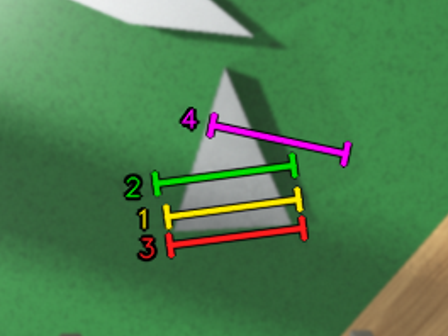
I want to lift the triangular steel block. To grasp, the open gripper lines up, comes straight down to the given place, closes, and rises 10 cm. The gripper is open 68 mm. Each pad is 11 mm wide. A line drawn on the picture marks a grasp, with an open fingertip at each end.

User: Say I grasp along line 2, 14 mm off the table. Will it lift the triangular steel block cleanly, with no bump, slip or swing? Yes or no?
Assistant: Yes
